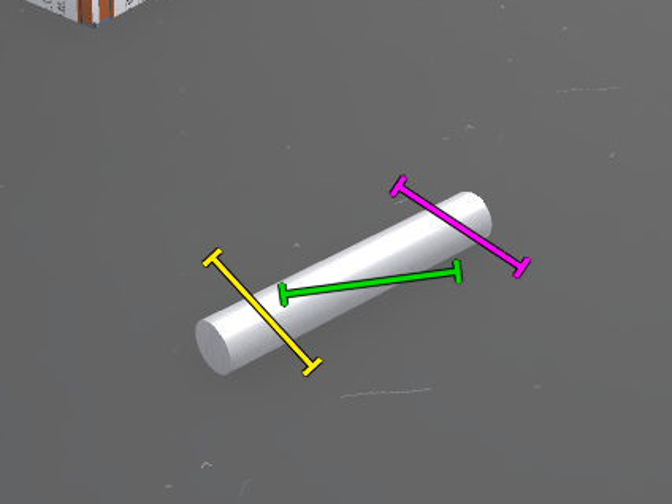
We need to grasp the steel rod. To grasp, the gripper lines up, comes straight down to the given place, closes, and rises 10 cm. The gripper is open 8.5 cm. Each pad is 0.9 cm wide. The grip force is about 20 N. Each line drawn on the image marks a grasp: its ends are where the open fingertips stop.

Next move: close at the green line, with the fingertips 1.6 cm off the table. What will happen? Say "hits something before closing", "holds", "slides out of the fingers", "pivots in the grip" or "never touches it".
hits something before closing
